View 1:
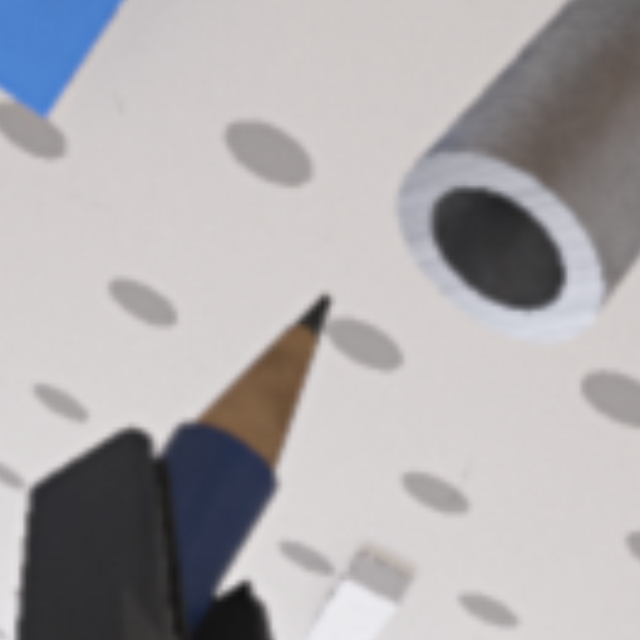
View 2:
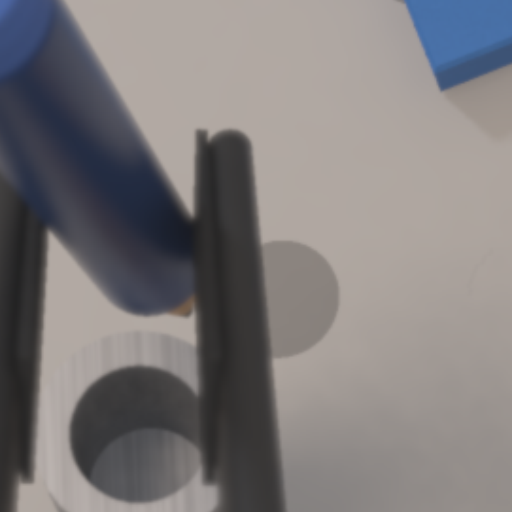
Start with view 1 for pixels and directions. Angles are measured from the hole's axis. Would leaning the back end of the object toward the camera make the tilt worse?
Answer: No

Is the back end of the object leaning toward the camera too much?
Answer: No

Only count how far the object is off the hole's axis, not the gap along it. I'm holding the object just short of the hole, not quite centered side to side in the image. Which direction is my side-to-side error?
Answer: Leftward.

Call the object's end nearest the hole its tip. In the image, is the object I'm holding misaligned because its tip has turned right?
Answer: No

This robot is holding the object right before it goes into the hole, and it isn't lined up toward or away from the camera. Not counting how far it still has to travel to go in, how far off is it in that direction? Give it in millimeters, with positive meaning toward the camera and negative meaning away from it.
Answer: -6 mm
